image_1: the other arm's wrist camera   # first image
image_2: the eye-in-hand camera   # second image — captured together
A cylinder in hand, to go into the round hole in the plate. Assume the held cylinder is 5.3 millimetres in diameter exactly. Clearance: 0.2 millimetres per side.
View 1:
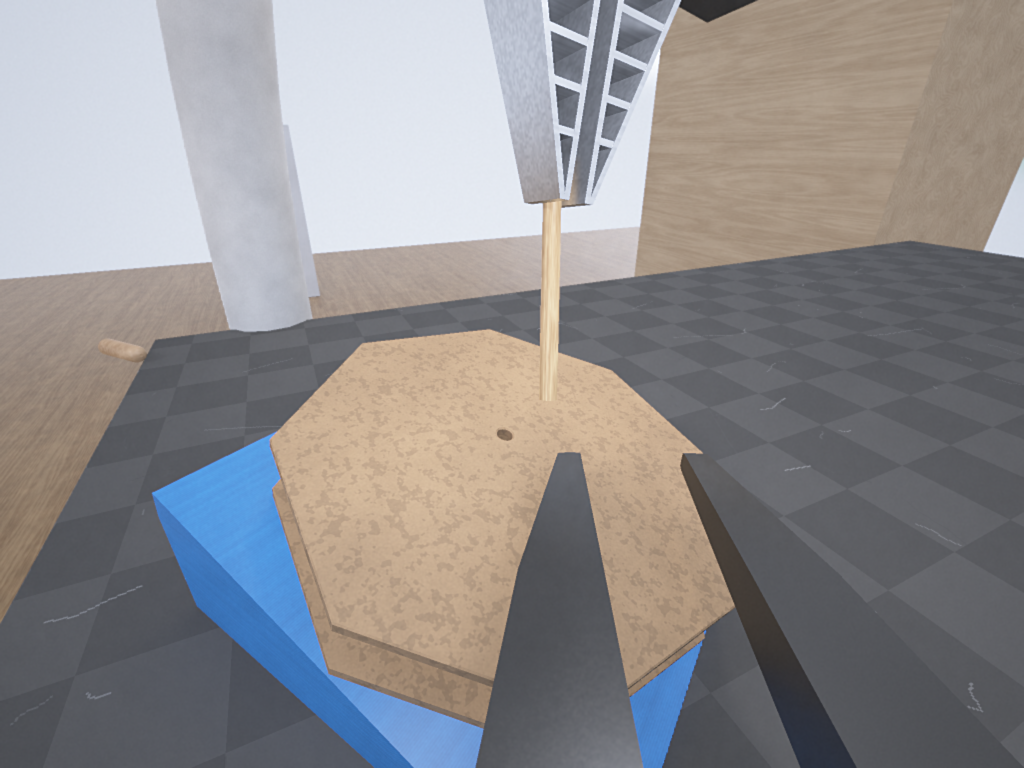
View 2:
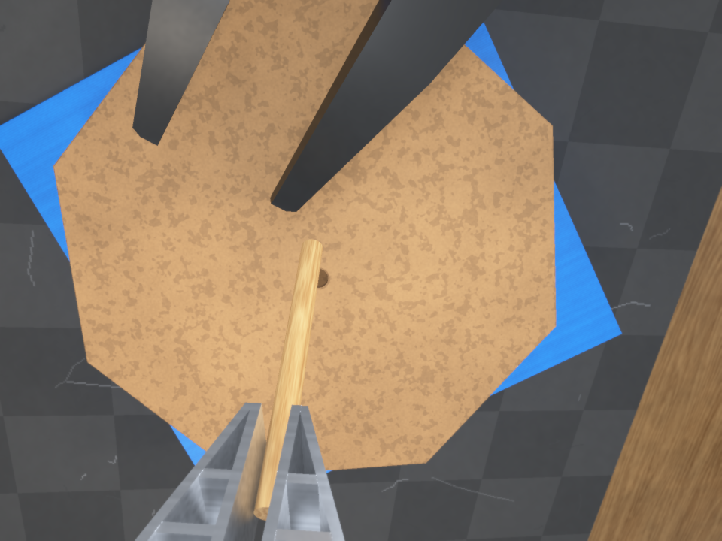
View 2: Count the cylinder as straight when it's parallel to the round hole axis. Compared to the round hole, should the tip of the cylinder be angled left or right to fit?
Left.
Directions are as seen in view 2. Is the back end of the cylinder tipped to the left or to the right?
left
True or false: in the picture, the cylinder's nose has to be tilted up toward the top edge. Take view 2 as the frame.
False
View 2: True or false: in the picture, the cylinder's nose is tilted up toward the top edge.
True
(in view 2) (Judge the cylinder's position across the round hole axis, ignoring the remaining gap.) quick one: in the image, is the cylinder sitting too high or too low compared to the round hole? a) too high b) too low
a
